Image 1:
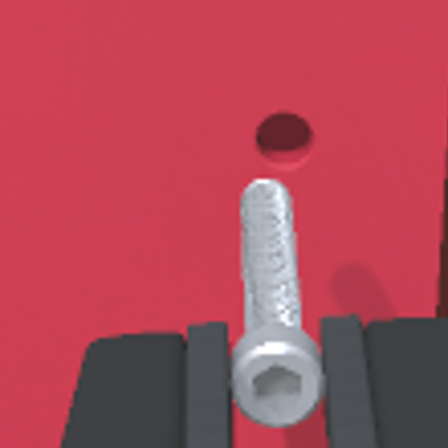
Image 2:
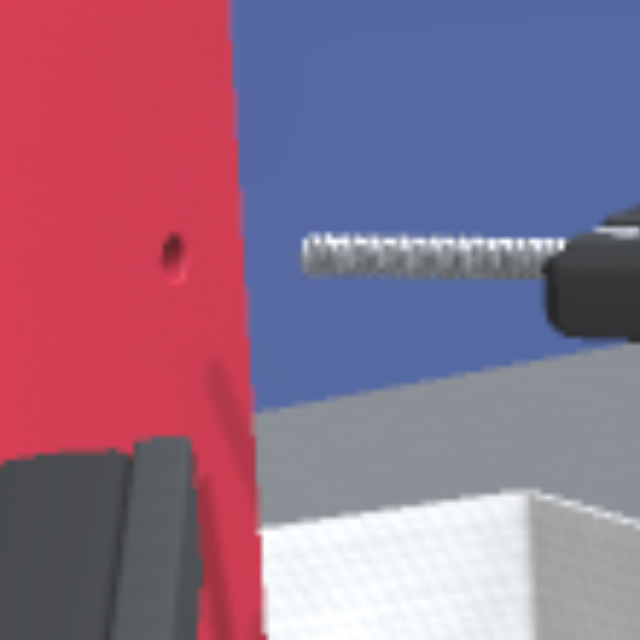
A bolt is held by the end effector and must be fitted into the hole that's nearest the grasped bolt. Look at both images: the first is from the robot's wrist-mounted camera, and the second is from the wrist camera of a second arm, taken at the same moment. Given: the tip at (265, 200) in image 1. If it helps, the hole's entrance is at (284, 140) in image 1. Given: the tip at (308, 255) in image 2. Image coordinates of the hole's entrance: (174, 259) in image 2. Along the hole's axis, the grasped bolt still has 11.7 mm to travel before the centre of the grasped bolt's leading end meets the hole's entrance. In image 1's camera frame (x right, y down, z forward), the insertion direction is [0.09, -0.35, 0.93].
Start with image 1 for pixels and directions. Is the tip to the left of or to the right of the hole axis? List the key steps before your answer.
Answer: Tip at (265, 200), hole at (284, 140)
Gap along the axis ≈ 11.7 mm
Pushed straight in, it lands at (268, 132)
Its miss has a component of 16.5 px left
Scale that way ≈ 16.11 px/mm
Offset = 16.5 / 16.11 = 1.0 mm
Final answer: Left
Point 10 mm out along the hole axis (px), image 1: (283, 199)
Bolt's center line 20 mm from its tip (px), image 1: (274, 346)
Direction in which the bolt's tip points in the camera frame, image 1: [0.06, -0.36, 0.93]
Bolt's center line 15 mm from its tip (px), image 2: (503, 258)
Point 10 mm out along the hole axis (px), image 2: (295, 261)
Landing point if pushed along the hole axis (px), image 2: (167, 254)
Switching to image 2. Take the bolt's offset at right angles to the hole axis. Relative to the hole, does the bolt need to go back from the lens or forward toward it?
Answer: Back from the lens, 1.1 mm.
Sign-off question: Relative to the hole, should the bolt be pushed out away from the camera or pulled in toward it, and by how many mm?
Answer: Out away from the camera, 1.1 mm
